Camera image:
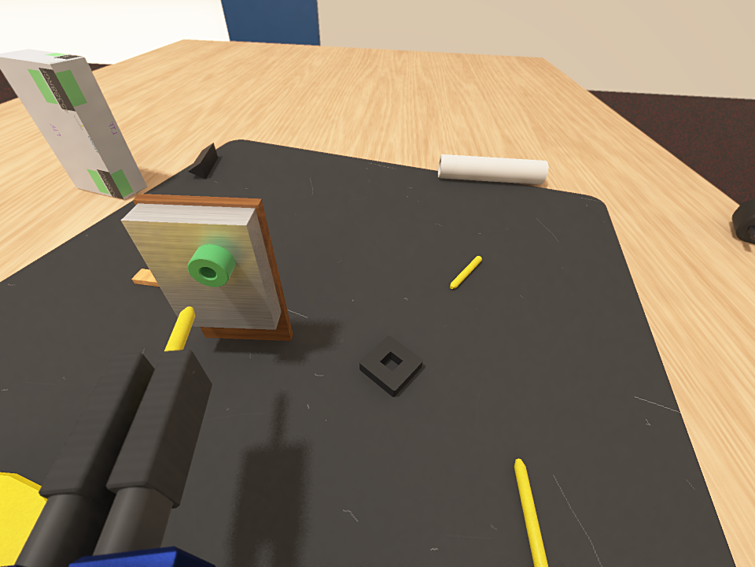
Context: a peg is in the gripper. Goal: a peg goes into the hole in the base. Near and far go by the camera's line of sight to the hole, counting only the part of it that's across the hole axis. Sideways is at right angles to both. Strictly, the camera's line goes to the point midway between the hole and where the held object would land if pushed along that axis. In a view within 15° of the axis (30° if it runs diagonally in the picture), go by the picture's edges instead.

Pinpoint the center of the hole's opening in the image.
[207, 273]
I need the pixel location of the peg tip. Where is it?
[190, 308]
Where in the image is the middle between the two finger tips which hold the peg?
[166, 370]
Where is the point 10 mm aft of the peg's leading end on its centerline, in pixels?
[180, 332]
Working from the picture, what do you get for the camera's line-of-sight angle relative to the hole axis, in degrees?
49
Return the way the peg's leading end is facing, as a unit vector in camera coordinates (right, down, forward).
[-0.10, -0.70, 0.71]
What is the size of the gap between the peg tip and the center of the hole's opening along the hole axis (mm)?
16.4
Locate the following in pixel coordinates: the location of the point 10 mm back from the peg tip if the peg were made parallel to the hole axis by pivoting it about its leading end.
[176, 332]
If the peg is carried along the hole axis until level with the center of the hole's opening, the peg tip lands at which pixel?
[208, 275]
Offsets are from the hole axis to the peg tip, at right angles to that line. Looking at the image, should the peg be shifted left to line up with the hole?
Yes
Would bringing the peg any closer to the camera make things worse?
No
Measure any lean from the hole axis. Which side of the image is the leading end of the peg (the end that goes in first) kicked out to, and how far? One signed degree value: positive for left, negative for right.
6°
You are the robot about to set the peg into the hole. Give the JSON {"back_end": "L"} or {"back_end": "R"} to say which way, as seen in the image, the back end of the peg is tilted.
{"back_end": "R"}
